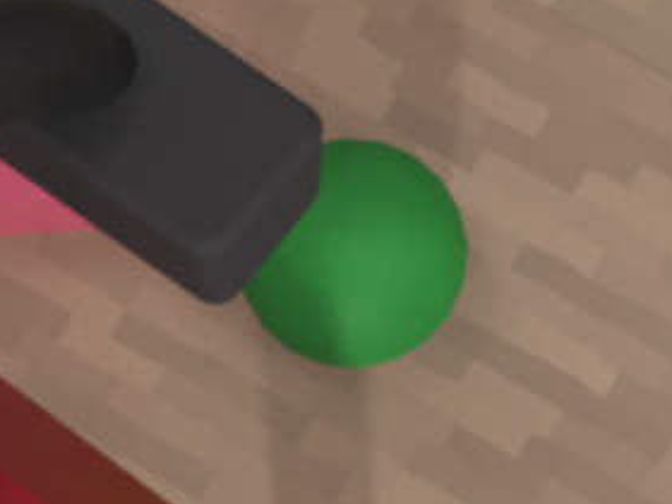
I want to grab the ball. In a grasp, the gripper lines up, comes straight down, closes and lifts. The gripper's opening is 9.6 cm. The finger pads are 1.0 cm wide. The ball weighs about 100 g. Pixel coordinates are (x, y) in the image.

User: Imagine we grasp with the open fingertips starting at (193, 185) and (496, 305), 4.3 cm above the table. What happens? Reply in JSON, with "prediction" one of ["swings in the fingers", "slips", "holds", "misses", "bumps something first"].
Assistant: {"prediction": "holds"}
